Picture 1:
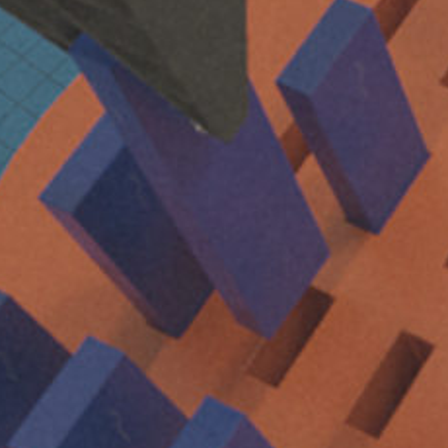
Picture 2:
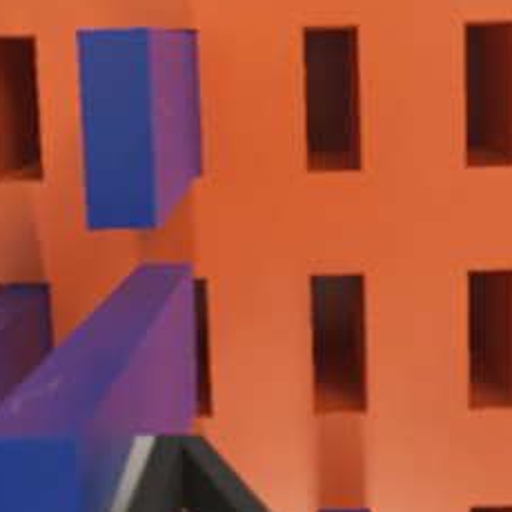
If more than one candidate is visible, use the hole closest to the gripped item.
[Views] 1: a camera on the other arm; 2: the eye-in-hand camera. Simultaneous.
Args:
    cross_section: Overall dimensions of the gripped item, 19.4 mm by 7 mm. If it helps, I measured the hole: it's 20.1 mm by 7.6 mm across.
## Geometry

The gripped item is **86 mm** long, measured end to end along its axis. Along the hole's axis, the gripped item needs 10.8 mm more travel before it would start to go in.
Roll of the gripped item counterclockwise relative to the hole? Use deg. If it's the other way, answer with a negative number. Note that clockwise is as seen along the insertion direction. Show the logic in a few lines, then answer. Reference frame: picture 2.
Across its tip, its midline runs from (142, 336) to (194, 335)
Matched to the hole, that would run from (142, 336) to (194, 334)
So it's rolled about 1° clockwise
So: -1
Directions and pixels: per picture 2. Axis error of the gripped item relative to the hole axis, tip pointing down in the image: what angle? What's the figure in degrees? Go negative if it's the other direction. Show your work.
Tip at (168, 335)
50 mm back along its center line: (112, 436)
If it were straight, that would be at (111, 463)
The difference has a component of 26.2 px up in the image
At about 10.54 px/mm, that's 26.2 / 10.54 = 2.5 mm
Its back end leans asin(2.5 / 50) = 3° that way, so its tip points down in the image
So: 3
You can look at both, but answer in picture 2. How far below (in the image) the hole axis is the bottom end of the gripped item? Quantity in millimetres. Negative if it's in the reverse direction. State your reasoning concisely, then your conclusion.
Tip at (168, 335), hole at (182, 349)
Gap along the axis ≈ 10.8 mm
Pushed straight in, it lands at (176, 317)
Its miss has a component of 31.8 px up in the image
Scale that way ≈ 6.92 px/mm
Offset = 31.8 / 6.92 = 4.6 mm
So: -4.6
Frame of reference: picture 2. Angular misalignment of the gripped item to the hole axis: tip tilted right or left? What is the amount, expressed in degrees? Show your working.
Tip at (168, 335)
50 mm back along its center line: (112, 436)
If it were straight, that would be at (111, 463)
The difference has a component of 1.9 px right
At about 10.9 px/mm, that's 1.9 / 10.9 = 0.2 mm
Its back end leans asin(0.2 / 50) = 0° that way
So: 0°
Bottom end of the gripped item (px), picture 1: (285, 289)
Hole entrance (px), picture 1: (290, 334)
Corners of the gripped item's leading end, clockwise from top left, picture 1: (300, 239), (331, 254), (269, 340), (238, 324)
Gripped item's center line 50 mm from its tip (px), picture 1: (208, 145)
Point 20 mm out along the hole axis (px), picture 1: (259, 291)
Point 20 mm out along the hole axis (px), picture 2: (167, 388)
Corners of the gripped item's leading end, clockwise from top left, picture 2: (140, 263), (192, 262), (196, 407), (144, 408)
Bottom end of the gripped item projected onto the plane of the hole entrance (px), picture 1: (301, 312)
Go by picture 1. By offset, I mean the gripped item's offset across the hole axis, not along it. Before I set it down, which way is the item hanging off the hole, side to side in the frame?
Right
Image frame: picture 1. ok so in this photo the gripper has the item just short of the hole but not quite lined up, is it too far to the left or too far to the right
too far to the right
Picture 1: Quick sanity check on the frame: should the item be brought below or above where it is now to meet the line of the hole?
Below
